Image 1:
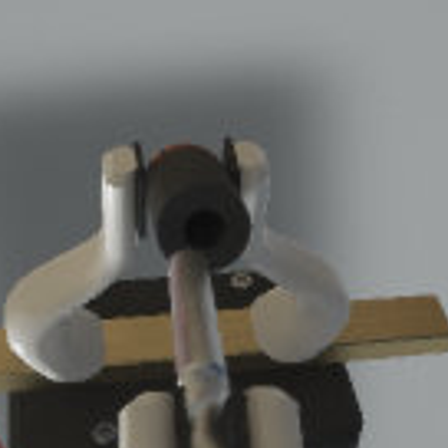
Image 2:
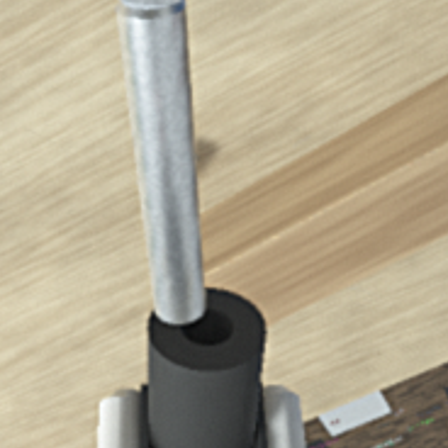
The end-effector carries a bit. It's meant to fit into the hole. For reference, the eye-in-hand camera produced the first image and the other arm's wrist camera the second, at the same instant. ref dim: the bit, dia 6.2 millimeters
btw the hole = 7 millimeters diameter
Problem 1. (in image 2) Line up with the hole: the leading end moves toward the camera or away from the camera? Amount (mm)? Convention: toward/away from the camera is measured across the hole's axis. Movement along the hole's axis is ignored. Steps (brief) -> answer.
Image 2: leading end at (180, 309), hole at (207, 326)
Image 1: leading end at (187, 265), hole at (204, 229)
Let g be the gap along the axis, d the offset away from image 2's camera, and s the offset to the right in image 2
s ≈ -3.4 mm
In image 2 it looks 1.9 mm out along the axis: 0.72 g + 0.7 d + 0.02 s = 1.9
In image 1 it looks 4.1 mm out along the axis: 0.38 g - 0.84 d + 0.4 s = 4.1
Solving: g = 6.3 mm, d = -3.7 mm
Answer: away, 3.7 mm
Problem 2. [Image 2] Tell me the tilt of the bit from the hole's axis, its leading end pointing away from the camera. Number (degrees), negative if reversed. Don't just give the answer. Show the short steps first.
Leading end at (180, 309)
30 mm back along its center line: (157, 74)
If it were straight, that would be at (184, 73)
The difference has a component of 1.8 px toward the camera
At about 4.66 px/mm, that's 1.8 / 4.66 = 0.4 mm
Its back end leans asin(0.4 / 30) = 1° that way, so its leading end points away from the camera
Answer: 1
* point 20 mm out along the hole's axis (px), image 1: (225, 278)
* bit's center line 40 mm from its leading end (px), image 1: (205, 397)
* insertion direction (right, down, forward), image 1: [-0.19, -0.37, 0.91]
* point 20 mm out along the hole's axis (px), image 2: (213, 197)
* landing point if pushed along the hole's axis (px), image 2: (179, 346)
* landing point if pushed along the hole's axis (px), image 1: (182, 251)
